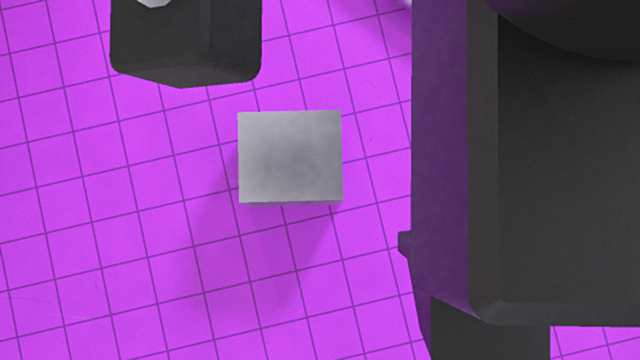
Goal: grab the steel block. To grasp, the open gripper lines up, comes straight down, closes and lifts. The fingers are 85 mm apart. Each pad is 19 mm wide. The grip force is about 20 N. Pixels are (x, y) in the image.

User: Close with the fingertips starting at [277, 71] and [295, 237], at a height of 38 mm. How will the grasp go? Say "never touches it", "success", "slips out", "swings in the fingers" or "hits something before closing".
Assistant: success
